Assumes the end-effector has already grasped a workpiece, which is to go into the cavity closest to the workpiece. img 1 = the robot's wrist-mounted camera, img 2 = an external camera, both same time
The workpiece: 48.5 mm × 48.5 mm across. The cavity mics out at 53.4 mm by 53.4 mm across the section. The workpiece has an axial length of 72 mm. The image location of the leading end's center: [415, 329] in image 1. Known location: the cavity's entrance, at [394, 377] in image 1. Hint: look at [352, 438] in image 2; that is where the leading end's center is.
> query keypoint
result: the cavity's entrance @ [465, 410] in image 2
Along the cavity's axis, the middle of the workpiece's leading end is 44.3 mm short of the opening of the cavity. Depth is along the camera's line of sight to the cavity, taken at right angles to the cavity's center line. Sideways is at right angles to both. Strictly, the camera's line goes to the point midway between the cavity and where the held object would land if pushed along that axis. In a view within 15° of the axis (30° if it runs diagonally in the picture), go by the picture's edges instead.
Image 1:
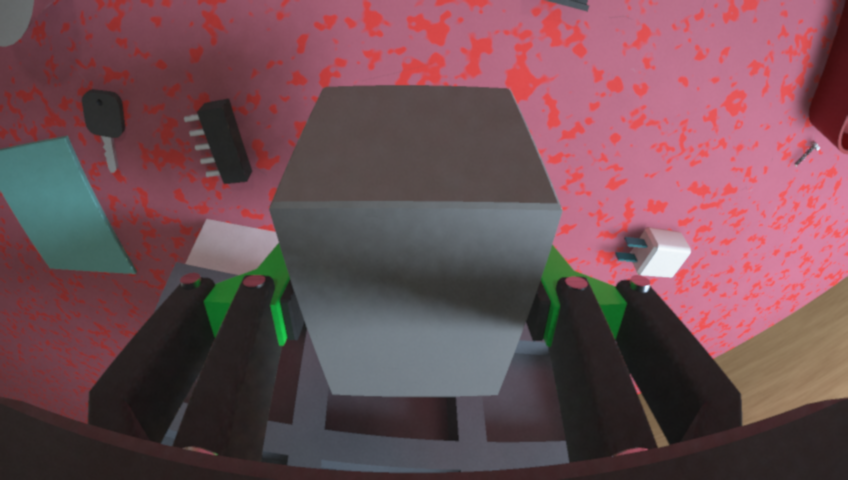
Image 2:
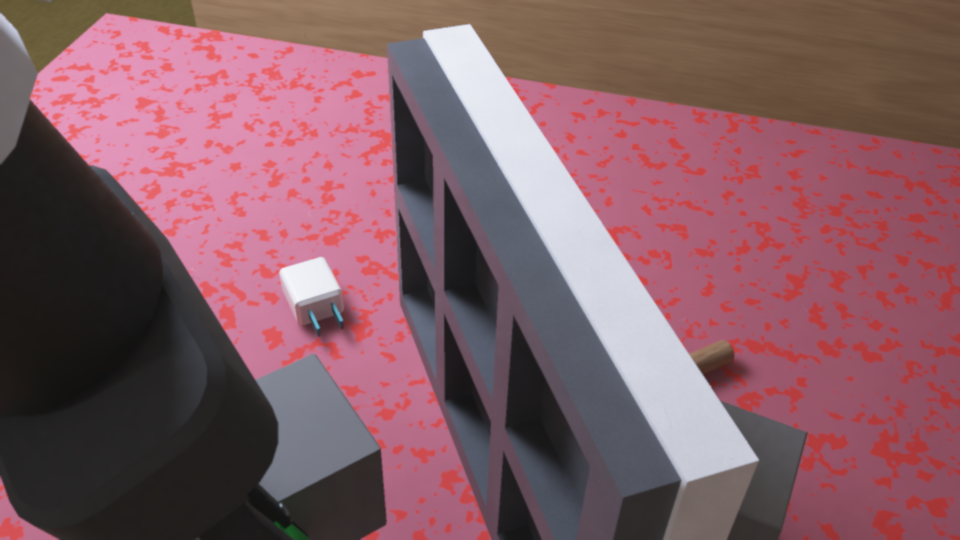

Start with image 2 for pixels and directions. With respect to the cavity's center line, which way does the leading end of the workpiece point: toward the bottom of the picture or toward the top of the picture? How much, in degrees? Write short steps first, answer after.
Leading end at [352, 438]
30 mm back along its center line: [275, 477]
If it were straight, that would be at [269, 460]
The difference has a component of 18.0 px toward the bottom of the picture
At about 2.88 px/mm, that's 18.0 / 2.88 = 6.2 mm
Its tail end leans asin(6.2 / 30) = 12° that way, so its leading end points toward the top of the picture
Final answer: up, 12°

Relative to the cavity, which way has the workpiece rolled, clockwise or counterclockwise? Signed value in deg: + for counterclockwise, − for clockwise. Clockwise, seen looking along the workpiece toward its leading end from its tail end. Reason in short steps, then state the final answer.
Across its leading end, its midline runs from [322, 395] to [384, 486]
Matched to the cavity, that would run from [322, 395] to [383, 485]
So it's rolled about 1° clockwise
Final answer: -1

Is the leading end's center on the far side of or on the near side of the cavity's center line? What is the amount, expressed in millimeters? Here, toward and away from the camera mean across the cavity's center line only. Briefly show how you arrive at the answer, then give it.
Image 2: leading end at [352, 438], cavity at [465, 410]
Image 1: leading end at [415, 329], cavity at [394, 377]
Let g be the gap along the axis, d the offset away from image 2's camera, and s the offset downward in image 2
s ≈ -0.3 mm
In image 2 it looks 42.3 mm out along the axis: 0.98 g + 0.2 d = 42.3
In image 1 it looks 16.9 mm out along the axis: 0.48 g + 0.85 d + 0.2 s = 16.9
Solving: g = 44.2 mm, d = -5.0 mm
Final answer: near side, 5.0 mm

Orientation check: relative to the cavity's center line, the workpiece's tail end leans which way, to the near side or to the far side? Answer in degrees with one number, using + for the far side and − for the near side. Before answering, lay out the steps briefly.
If it were straight, the workpiece would be seen about 85° from end-on
It's seen about 77° from end-on
Its tail end leans 85 - 77 = 8° to the near side, so its leading end points to the far side
Final answer: -8

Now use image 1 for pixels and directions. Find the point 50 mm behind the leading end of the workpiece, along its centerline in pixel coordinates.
[415, 210]

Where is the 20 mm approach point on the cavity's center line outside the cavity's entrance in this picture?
[406, 354]

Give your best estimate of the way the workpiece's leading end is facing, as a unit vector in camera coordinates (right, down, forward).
[-0.02, 0.72, 0.70]

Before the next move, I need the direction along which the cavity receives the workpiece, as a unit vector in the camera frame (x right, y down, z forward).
[-0.27, 0.69, 0.67]

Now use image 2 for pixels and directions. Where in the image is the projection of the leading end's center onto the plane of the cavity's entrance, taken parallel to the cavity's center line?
[467, 408]

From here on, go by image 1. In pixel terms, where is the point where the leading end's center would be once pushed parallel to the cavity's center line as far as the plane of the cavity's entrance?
[387, 386]

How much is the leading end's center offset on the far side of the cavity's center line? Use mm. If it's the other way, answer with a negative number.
-5.2

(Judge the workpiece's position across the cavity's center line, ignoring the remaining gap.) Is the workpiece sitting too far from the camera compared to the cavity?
No
